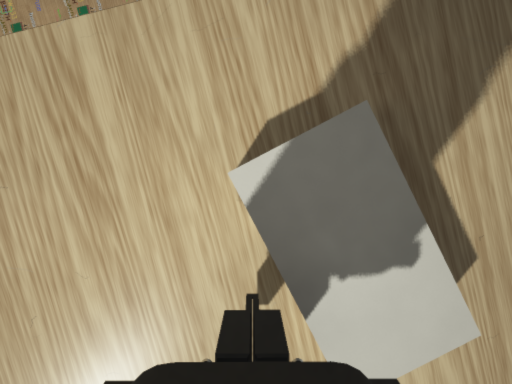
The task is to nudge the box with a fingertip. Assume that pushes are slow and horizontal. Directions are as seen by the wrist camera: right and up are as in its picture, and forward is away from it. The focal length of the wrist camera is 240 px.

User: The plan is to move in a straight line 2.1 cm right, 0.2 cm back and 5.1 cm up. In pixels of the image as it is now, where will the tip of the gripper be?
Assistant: (285, 230)

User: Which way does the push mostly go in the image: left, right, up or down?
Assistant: up

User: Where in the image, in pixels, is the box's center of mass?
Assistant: (346, 247)

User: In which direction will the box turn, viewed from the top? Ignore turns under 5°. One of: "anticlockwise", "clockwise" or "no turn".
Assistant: clockwise

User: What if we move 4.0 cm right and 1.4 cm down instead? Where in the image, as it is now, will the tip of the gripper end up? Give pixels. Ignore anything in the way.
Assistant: (315, 332)
